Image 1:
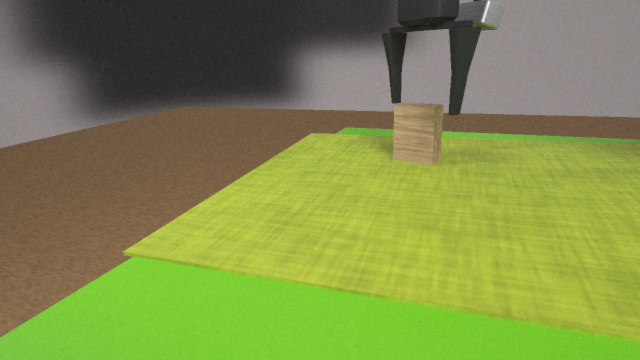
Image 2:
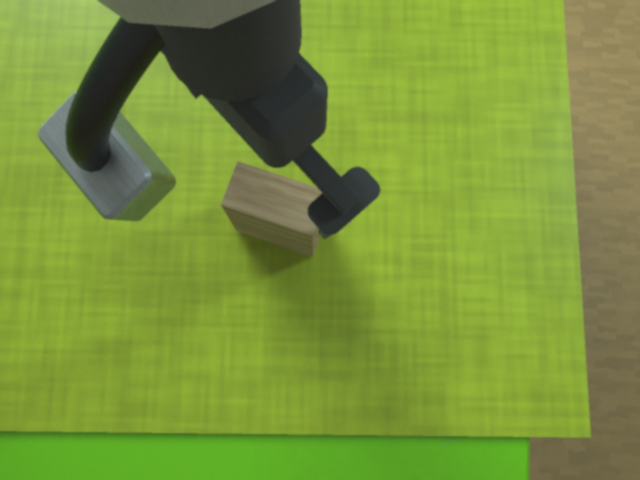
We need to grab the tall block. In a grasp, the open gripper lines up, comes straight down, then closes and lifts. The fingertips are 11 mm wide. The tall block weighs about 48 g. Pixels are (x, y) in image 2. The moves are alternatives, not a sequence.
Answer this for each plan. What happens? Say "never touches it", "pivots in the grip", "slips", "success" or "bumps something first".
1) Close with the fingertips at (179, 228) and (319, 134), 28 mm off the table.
slips
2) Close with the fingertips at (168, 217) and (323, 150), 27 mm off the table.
slips
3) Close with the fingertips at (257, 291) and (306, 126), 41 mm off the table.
success
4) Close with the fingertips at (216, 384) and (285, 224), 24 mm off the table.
bumps something first
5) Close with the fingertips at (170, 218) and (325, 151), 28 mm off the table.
slips
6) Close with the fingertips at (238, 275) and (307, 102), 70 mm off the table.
never touches it
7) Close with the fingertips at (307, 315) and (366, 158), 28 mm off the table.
never touches it
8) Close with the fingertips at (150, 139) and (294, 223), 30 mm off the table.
bumps something first
